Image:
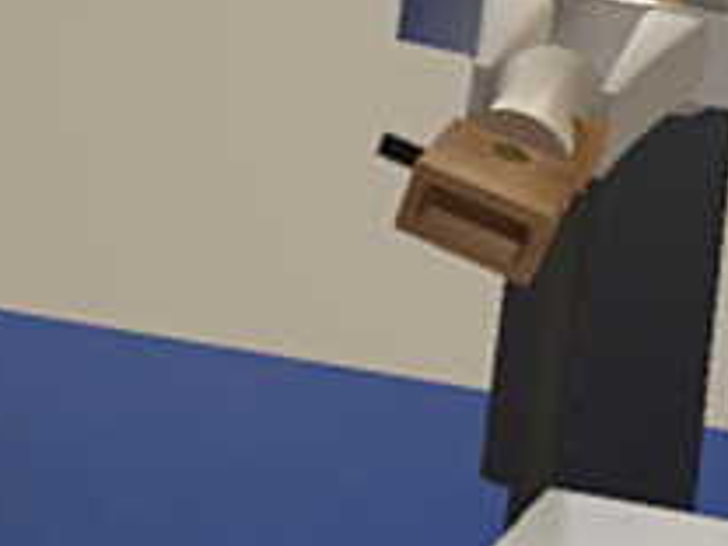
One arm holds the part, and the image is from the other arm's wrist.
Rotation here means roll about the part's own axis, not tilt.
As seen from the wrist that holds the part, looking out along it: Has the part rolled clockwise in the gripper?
No
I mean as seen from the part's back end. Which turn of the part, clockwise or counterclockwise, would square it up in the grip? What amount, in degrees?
Clockwise, 12°
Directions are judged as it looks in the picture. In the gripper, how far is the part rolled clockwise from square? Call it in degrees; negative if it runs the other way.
12
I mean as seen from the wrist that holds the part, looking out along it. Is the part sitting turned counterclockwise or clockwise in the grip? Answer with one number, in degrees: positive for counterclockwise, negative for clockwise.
12
